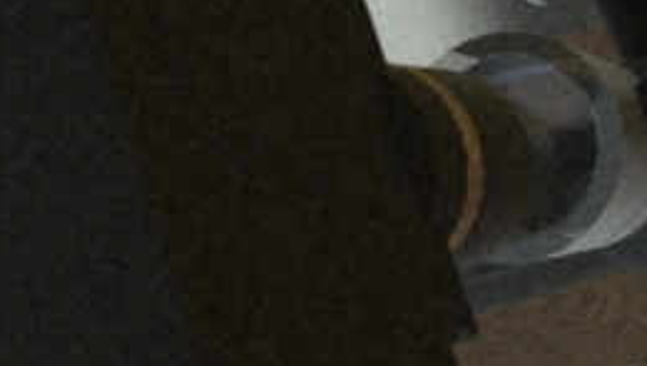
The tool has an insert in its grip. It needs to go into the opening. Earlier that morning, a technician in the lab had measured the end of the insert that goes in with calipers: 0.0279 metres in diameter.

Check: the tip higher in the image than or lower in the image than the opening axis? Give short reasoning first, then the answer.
Tip at [440, 170], opening at [503, 148]
Gap along the axis ≈ 22.3 mm
Pushed straight in, it lands at [488, 171]
Its miss has a component of 24.4 px toward the bottom of the picture
Scale that way ≈ 6.5 px/mm
Offset = 24.4 / 6.5 = 3.8 mm
Answer: lower

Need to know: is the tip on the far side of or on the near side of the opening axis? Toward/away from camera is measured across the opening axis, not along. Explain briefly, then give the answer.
Tip at [440, 170], opening at [503, 148]
Gap along the axis ≈ 22.3 mm
Pushed straight in, it lands at [488, 171]
Its miss has a component of 13.6 px to the far side
Scale that way ≈ 6.38 px/mm
Offset = 13.6 / 6.38 = 2.1 mm
Answer: far side

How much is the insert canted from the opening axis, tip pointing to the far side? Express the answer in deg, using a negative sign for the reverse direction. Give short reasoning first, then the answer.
Tip at [440, 170]
50 mm back along its center line: [234, 179]
If it were straight, that would be at [279, 166]
The difference has a component of 45.7 px to the far side
At about 8.46 px/mm, that's 45.7 / 8.46 = 5.4 mm
Its tail end leans asin(5.4 / 50) = 6° that way, so its tip points to the near side
Answer: -6

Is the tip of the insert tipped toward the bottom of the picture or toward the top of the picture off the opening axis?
up

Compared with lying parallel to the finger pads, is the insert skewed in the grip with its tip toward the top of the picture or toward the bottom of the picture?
up

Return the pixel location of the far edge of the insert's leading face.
[356, 164]

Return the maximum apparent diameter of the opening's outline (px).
184 px

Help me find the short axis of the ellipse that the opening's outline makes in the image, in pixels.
178 px

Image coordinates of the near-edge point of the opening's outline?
[597, 152]

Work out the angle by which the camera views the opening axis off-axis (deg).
16°
